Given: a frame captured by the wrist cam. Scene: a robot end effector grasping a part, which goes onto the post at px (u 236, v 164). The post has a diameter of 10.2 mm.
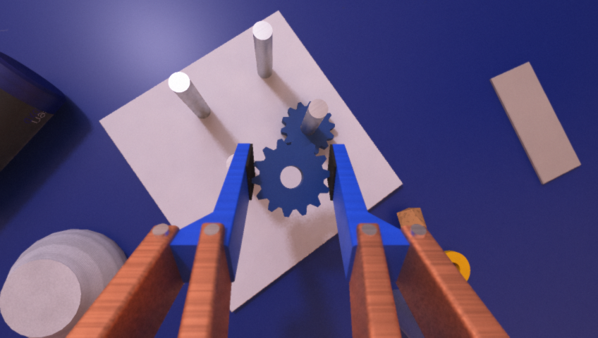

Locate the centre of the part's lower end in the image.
[290, 177]
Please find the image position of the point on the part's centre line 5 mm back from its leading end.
[291, 177]
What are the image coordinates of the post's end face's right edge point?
[247, 164]
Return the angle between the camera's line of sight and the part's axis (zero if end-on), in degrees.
4°
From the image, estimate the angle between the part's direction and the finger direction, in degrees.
38°
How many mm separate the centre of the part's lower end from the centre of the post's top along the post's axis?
Can't tell exactly from nearly end-on: about 0 to 10 mm. A side view would help.
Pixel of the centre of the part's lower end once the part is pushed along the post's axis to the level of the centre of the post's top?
[289, 178]
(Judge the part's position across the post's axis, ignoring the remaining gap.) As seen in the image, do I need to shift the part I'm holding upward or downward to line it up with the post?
upward
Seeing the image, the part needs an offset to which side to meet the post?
The left
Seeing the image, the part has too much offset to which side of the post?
The right
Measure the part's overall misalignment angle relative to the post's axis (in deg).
4°
